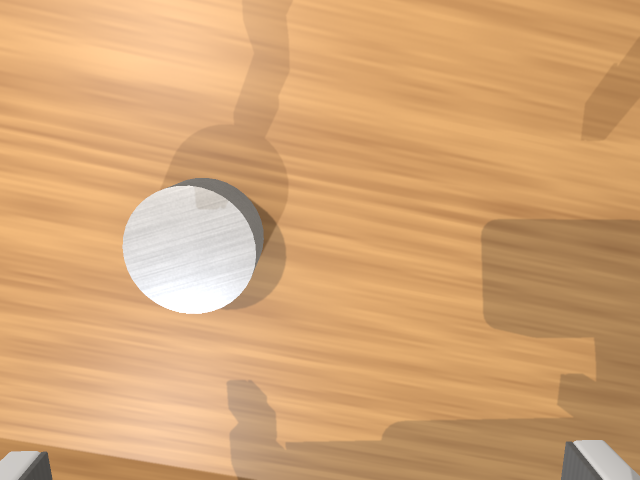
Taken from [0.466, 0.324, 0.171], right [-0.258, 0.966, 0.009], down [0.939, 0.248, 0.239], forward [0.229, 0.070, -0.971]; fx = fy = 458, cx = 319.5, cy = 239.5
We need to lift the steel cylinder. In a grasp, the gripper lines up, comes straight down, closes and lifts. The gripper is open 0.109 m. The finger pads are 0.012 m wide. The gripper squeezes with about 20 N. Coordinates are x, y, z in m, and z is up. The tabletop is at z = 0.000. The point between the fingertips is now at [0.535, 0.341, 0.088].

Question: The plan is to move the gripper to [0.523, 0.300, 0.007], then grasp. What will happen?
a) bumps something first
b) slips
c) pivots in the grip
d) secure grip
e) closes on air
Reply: d
